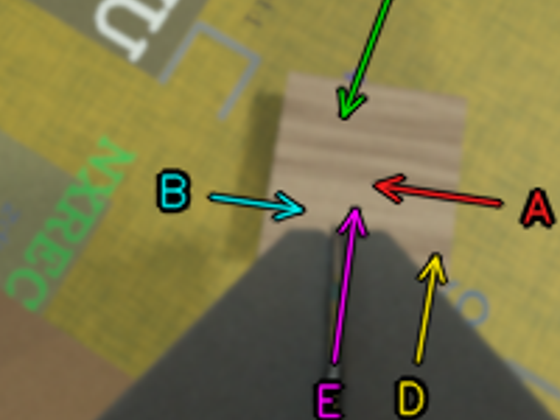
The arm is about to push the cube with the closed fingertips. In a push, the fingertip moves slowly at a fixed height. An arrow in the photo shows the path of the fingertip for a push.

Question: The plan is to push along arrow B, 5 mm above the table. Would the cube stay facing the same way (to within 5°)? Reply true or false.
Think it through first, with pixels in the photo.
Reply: The push goes from [211, 196] to [299, 209].
In the photo, it goes mostly right.
The center of mass is at [363, 181].
The push's line passes below the center of mass.
Pushing right, below the center of mass, turns it counterclockwise.
Answer: false
